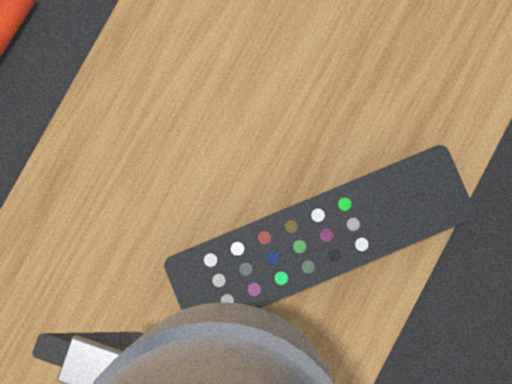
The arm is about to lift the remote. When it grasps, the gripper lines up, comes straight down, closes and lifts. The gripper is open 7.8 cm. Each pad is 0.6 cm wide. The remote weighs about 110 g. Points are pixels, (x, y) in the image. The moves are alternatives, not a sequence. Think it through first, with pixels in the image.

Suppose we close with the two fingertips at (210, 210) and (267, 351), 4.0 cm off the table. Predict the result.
Way in: clear.
Between the pads: nothing. They close 2.2 cm short of it.
Answer: The fingers miss it, and close on air.

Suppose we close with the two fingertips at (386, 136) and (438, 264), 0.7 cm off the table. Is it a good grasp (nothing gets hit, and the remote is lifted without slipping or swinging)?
Way in: clear.
The fingers overlap it by 1.1 cm from their tips.
Width at the pads: 4.4 cm
Once gripped, the pads press on it head-on.
Weight: about 110 g
Center of mass: (318, 238), 5.8 cm horizontally from the middle of where it's gripped
The pads can hold that.
Answer: Yes.

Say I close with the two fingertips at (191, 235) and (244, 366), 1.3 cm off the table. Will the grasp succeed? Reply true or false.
Way in: clear.
The fingers overlap it by 0.5 cm from their tips.
Width at the pads: 4.5 cm
Once gripped, the pads press on it about 5° from head-on.
Weight: about 110 g
Center of mass: (318, 238), 6.5 cm horizontally from the middle of where it's gripped
The pads can hold that.
Answer: true

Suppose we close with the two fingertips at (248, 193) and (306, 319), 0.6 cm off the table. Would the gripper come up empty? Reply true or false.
Way in: clear.
The fingers overlap it by 1.2 cm from their tips.
Width at the pads: 4.4 cm
Once gripped, the pads press on it head-on.
Weight: about 110 g
Center of mass: (318, 238), 2.6 cm horizontally from the middle of where it's gripped
The pads can hold that.
Answer: false

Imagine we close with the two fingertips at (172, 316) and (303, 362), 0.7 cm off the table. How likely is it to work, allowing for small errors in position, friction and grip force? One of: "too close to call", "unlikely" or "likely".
Way in: clear.
The fingers overlap it by 1.1 cm from their tips.
They only catch its edge, so the first finger pushes it aside.
Answer: unlikely

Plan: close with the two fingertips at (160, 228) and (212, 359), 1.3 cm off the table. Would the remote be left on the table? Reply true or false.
Way in: clear.
The fingers overlap it by 0.5 cm from their tips.
Width at the pads: 4.4 cm
Once gripped, the pads press on it head-on.
Weight: about 110 g
Center of mass: (318, 238), 7.9 cm horizontally from the middle of where it's gripped
The pads can hold that.
Answer: false
